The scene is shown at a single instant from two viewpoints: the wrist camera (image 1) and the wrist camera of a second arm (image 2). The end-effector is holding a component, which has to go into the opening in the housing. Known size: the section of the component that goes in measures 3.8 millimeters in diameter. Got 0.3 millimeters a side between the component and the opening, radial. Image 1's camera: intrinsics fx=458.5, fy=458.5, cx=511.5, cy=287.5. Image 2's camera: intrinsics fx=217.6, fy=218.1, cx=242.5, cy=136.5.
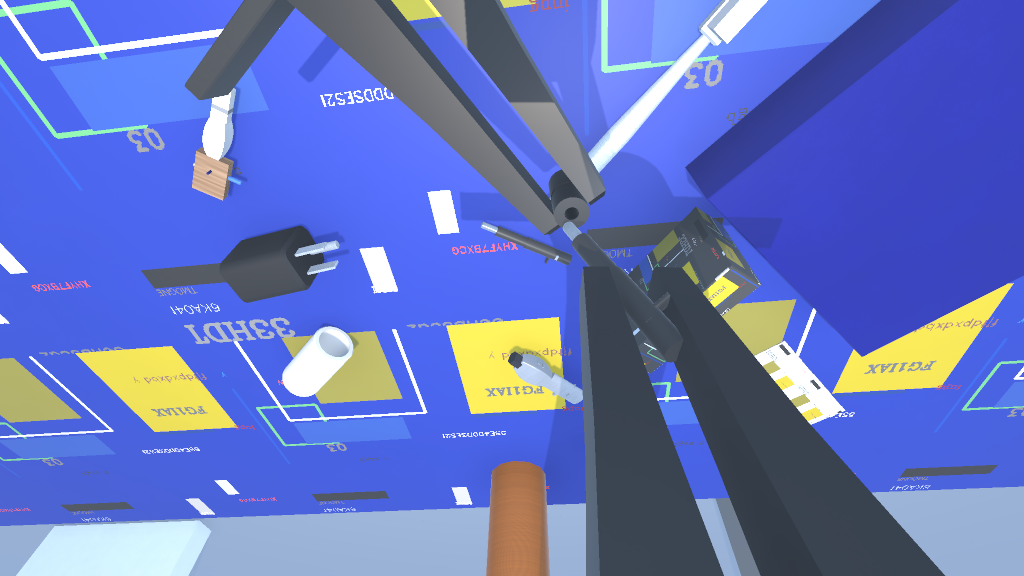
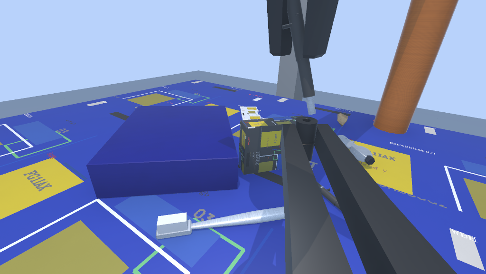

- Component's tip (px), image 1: x=567, y=226
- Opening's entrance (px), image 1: x=571, y=213
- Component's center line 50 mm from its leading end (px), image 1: x=660, y=331
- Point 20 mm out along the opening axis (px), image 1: x=580, y=246
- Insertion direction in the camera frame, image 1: [-0.01, -0.59, 0.80]
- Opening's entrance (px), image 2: x=306, y=120
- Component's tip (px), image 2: x=312, y=113
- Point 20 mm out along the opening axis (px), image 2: x=311, y=81
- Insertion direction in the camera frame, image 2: [0.00, 0.90, 0.44]
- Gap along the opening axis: 3.0 mm
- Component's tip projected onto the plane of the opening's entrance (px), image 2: x=311, y=119
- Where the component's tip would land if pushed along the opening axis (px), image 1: x=566, y=222

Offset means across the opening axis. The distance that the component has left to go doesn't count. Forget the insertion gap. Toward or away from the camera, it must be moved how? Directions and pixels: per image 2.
Toward the camera

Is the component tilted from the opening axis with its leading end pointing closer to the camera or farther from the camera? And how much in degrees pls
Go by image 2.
Closer, 9°

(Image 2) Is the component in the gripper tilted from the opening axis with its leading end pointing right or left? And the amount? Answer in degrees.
Right, 17°

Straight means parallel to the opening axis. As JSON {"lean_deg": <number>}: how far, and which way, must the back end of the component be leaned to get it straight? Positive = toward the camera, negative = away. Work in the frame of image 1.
{"lean_deg": 7}
